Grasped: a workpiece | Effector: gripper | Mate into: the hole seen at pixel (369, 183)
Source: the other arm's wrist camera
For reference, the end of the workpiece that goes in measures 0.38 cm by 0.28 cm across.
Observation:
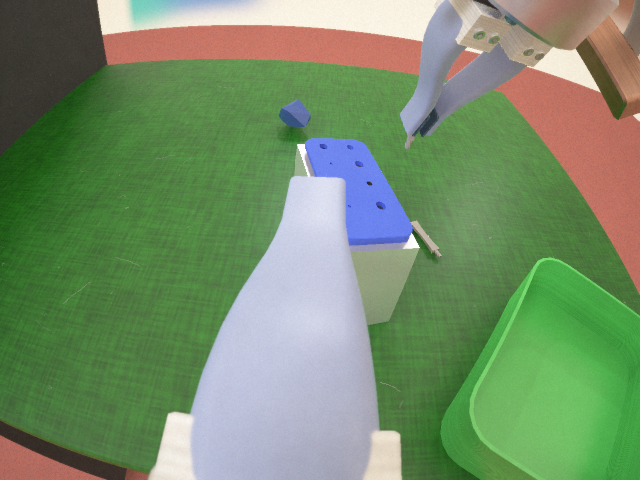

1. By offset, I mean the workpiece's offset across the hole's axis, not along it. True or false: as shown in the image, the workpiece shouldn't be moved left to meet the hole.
False
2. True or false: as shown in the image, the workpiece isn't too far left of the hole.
True
